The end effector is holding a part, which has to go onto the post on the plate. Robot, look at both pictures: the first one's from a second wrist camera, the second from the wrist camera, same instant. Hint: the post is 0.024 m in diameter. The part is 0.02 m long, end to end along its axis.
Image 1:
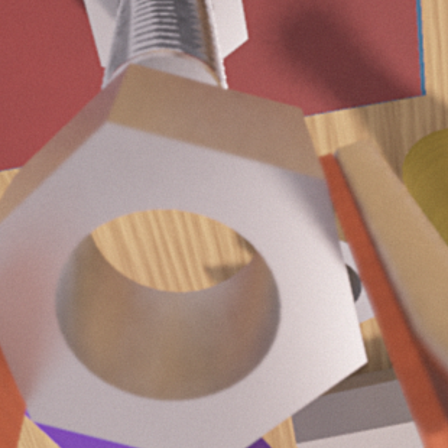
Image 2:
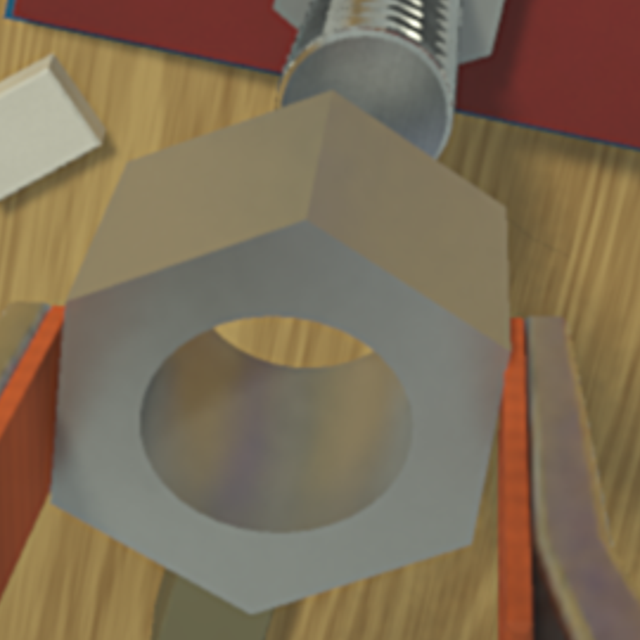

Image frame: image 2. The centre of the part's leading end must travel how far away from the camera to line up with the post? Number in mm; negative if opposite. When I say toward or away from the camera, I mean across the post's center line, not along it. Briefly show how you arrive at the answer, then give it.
Image 2: leading end at (306, 273), post at (364, 114)
Image 1: leading end at (176, 215), post at (164, 111)
Let g be the gap along the axis, d the offset away from image 2's camera, and s the offset to the right in image 2
s ≈ -2.2 mm
In image 2 it looks 16.7 mm out along the axis: 0.44 g + 0.9 d + 0.01 s = 16.7
In image 1 it looks 13.9 mm out along the axis: 0.45 g - 0.87 d + 0.18 s = 13.9
Solving: g = 34.8 mm, d = 1.6 mm
Answer: -1.6

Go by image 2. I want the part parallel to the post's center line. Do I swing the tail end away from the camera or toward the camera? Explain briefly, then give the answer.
If it were straight, the part would be seen about 33° from end-on
It's seen about 40° from end-on
Its tail end leans 40 - 33 = 7° away from the camera, so its leading end points toward the camera
Answer: toward

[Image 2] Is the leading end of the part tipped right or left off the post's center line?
left
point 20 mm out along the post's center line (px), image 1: (163, 170)
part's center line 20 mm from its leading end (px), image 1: (167, 307)
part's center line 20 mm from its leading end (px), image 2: (277, 424)
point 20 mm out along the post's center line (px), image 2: (346, 192)
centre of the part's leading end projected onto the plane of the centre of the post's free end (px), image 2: (345, 122)
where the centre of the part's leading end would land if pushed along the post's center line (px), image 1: (174, 101)

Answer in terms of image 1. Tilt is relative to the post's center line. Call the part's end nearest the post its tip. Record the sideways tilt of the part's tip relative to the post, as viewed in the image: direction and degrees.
Right, 3°
